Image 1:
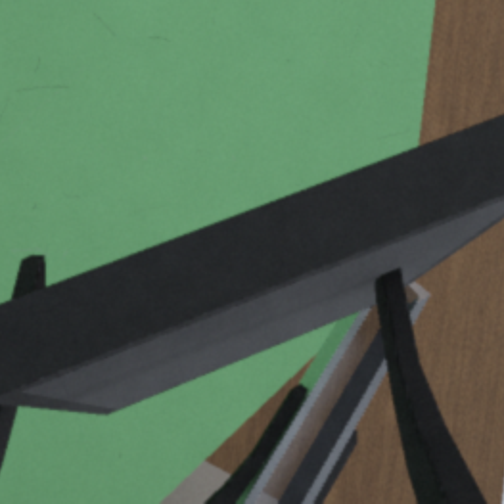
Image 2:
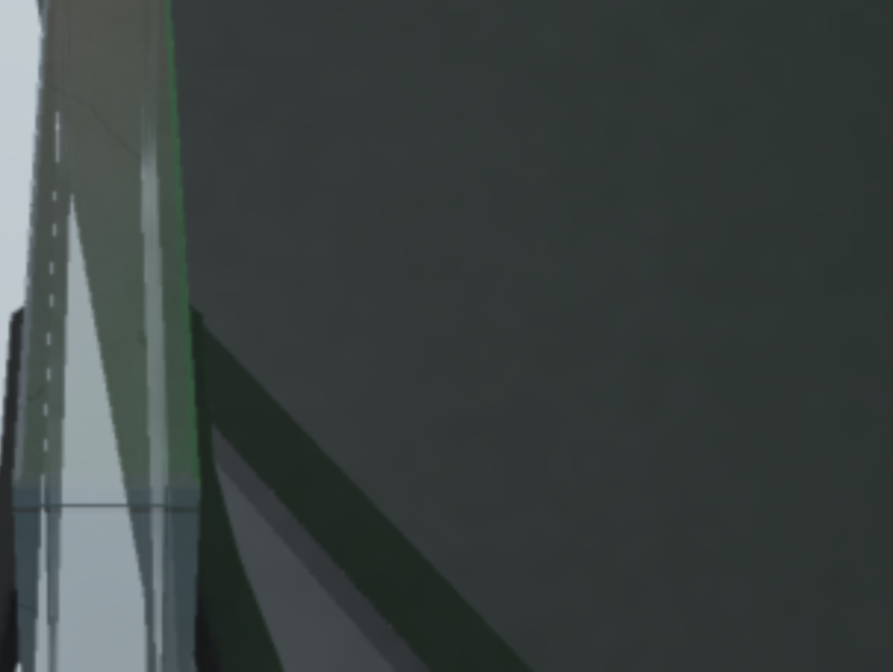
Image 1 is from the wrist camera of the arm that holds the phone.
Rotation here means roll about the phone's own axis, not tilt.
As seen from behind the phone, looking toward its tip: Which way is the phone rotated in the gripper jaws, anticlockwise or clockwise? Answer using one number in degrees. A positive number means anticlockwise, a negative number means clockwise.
21

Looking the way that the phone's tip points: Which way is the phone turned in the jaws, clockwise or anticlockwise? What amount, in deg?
anticlockwise, 21°

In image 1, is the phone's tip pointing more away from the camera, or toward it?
away

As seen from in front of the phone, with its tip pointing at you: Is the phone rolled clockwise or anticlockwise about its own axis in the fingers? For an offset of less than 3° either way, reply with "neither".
clockwise
